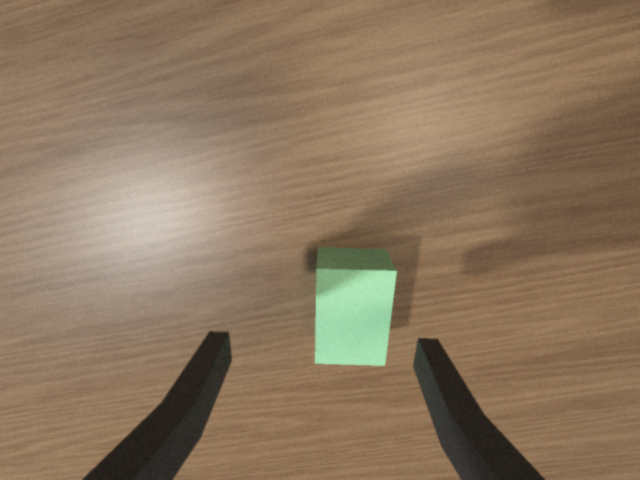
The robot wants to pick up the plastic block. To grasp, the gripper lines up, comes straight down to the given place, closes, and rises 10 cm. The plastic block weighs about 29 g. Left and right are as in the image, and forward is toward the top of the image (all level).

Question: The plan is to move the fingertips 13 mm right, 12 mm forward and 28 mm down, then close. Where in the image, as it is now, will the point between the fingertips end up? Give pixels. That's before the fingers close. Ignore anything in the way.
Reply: (356, 280)

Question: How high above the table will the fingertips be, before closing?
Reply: 17 mm

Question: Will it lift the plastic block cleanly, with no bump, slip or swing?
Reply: Yes

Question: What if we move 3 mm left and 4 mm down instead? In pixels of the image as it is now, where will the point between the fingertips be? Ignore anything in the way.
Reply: (313, 340)
